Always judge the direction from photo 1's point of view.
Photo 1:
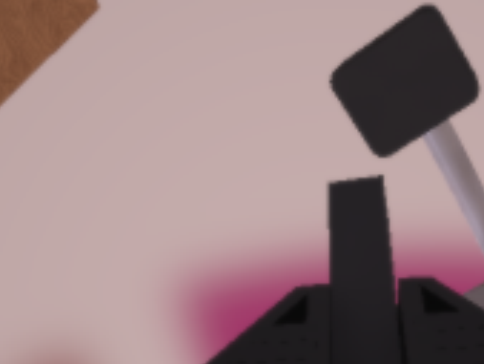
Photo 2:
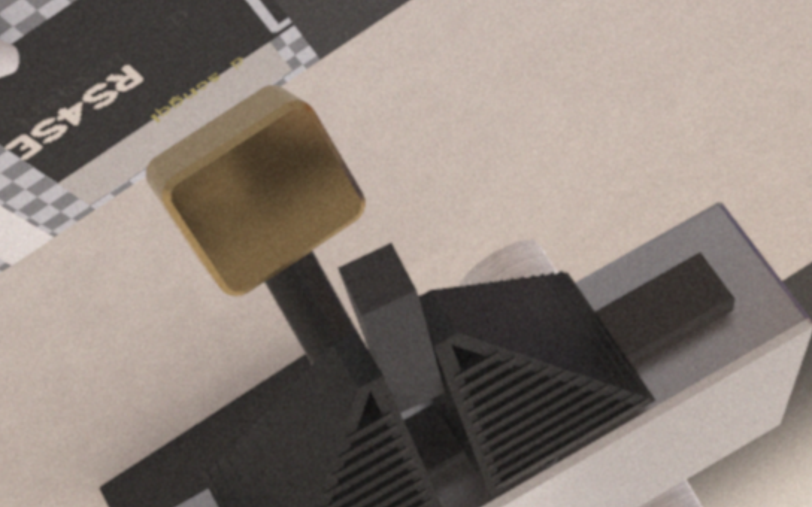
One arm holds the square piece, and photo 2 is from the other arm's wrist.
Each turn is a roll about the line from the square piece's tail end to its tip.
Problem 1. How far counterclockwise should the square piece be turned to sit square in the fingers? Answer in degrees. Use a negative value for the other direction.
-4

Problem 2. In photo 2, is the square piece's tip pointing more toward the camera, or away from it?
Toward
